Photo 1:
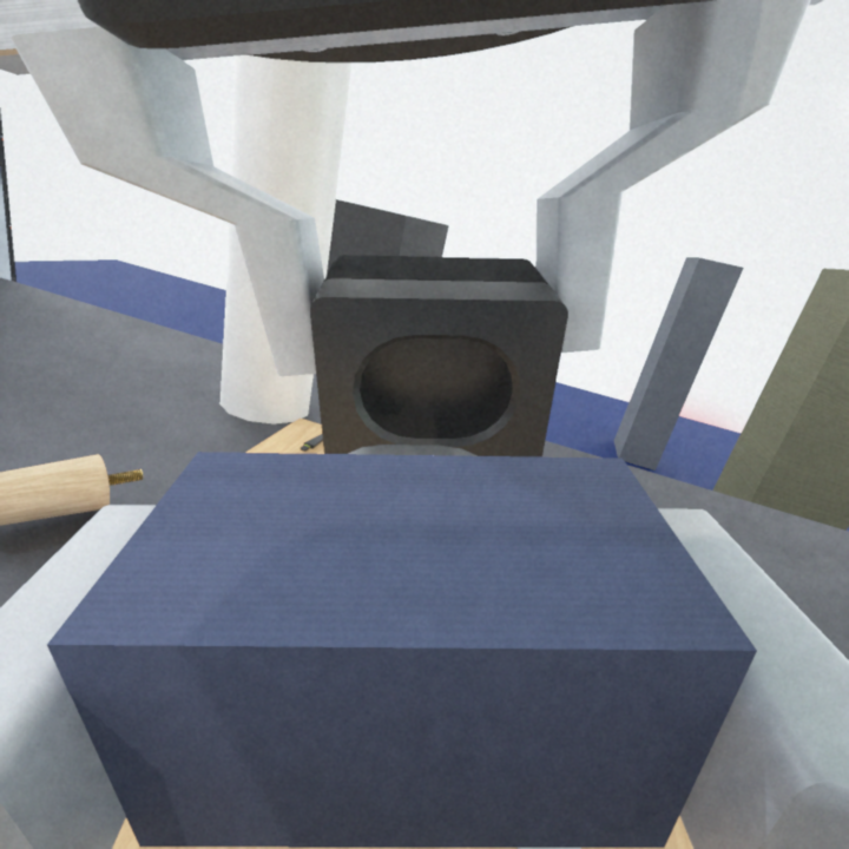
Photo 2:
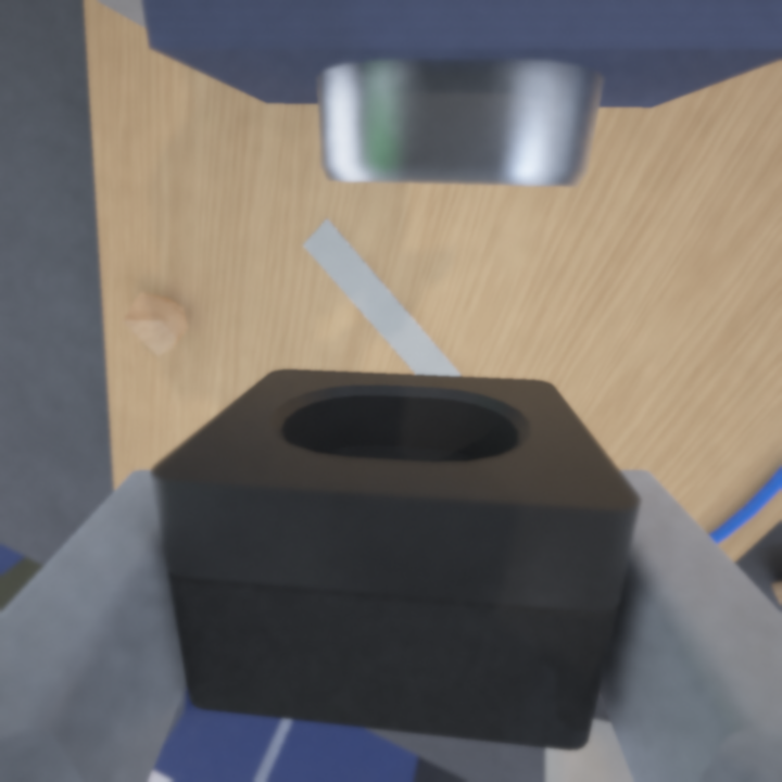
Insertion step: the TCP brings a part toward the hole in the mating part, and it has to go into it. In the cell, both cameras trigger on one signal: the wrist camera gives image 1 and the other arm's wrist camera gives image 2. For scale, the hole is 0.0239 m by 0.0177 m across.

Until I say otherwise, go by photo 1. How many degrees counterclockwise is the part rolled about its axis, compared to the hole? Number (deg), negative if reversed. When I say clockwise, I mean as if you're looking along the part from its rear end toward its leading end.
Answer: 0

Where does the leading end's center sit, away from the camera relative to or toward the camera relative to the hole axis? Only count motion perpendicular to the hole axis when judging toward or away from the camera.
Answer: Away

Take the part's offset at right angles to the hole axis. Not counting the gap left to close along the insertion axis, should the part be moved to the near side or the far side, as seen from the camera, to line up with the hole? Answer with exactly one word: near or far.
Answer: near
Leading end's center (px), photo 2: (449, 183)
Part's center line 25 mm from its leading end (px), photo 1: (406, 698)

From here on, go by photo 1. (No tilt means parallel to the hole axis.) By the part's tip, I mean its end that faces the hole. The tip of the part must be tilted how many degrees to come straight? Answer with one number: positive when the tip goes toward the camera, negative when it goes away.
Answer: +5°

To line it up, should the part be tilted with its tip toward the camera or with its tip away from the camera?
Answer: Tilt it 5° with its tip toward the camera.
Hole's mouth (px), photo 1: (436, 394)
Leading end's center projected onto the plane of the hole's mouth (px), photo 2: (437, 407)
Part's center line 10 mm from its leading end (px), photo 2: (458, 51)
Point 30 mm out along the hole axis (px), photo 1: (449, 534)

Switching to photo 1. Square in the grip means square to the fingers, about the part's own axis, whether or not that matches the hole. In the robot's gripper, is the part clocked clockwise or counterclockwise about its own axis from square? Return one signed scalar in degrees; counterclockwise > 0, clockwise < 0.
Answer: 0
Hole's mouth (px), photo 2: (399, 415)
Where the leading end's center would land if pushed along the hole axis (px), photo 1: (411, 411)
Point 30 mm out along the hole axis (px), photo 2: (407, 70)
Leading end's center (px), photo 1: (411, 504)
